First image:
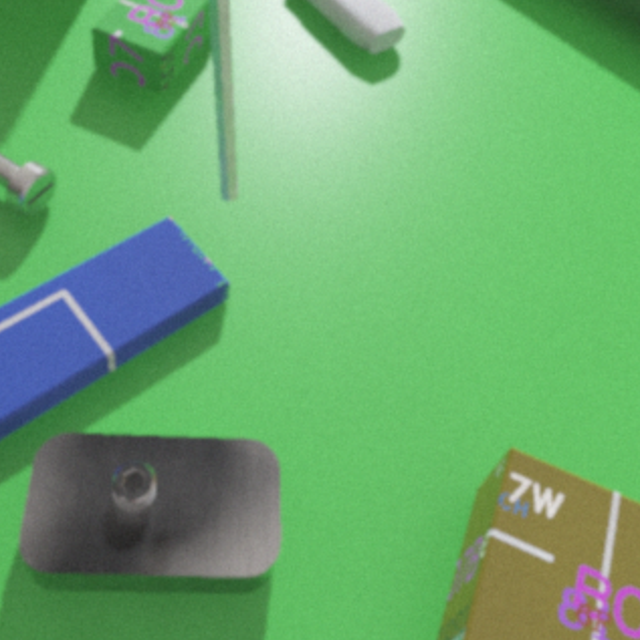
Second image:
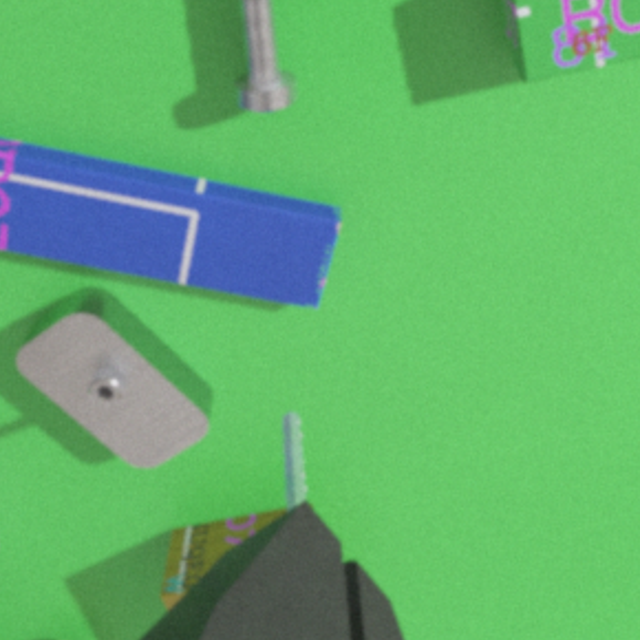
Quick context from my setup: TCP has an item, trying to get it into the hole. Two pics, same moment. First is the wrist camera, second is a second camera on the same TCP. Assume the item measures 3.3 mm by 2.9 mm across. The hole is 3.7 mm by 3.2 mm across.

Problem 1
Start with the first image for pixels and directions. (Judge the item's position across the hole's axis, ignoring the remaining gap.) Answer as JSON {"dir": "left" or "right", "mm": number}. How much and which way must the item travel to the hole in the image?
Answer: {"dir": "left", "mm": 13.6}
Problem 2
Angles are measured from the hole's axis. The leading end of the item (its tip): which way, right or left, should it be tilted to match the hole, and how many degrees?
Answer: Left, 6°
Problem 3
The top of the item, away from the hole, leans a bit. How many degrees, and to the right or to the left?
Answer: 6° to the left
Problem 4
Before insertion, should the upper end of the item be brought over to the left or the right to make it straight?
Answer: right
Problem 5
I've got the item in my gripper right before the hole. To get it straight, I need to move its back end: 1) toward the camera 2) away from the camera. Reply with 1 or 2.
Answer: 1
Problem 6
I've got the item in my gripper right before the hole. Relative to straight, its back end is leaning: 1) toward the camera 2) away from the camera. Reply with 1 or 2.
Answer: 2
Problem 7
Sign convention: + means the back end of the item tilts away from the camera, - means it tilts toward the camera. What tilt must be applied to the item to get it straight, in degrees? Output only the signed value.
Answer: -10
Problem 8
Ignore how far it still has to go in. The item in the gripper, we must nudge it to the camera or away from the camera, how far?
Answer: To the camera, 39.8 mm.
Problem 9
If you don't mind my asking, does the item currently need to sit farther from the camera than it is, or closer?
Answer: closer
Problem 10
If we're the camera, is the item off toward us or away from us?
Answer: away from us
